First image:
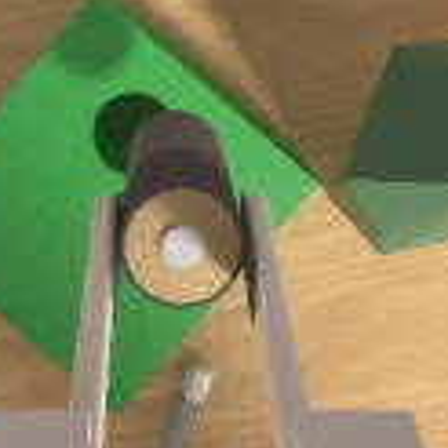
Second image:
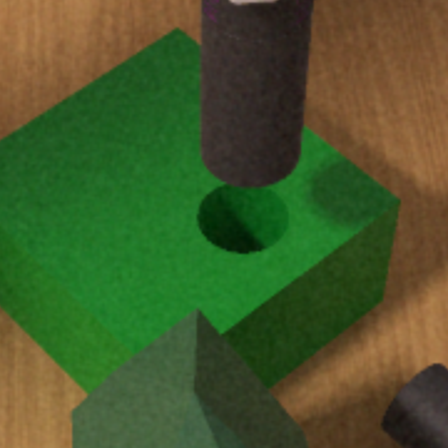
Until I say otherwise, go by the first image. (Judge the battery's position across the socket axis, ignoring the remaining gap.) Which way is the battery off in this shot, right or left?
It's off to the right.
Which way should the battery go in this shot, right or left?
It should go left.
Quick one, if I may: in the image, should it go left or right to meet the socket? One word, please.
left
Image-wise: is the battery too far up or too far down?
Too far up
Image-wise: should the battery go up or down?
Down
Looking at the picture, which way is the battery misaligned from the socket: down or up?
Up
